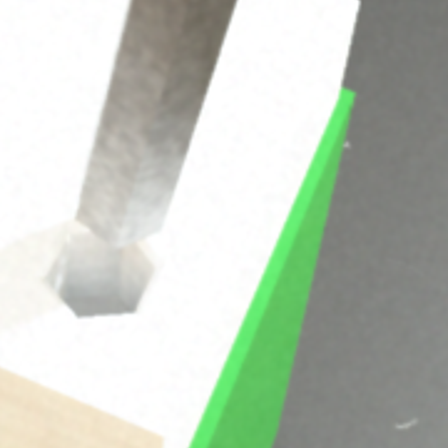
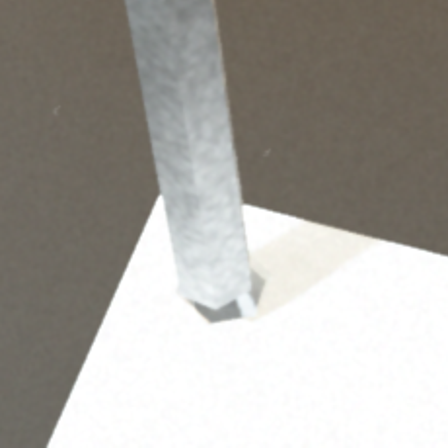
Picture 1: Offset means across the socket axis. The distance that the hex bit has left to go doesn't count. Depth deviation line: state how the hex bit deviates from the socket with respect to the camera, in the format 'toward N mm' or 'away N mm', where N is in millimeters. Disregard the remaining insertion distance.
away 3 mm
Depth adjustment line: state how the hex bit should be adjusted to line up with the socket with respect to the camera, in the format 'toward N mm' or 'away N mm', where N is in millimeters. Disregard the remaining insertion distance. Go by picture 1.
toward 3 mm
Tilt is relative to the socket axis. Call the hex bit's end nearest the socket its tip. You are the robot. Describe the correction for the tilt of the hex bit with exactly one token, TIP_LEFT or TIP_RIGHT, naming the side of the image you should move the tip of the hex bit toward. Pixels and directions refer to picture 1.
TIP_RIGHT
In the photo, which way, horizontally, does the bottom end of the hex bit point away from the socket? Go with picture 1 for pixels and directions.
Left
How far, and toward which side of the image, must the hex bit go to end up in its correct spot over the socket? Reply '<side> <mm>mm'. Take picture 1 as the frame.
left 1mm
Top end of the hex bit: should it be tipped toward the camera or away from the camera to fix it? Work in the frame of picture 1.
away
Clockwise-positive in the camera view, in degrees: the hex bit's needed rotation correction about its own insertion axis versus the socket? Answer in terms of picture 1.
18°
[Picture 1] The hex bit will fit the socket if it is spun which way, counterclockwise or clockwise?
clockwise
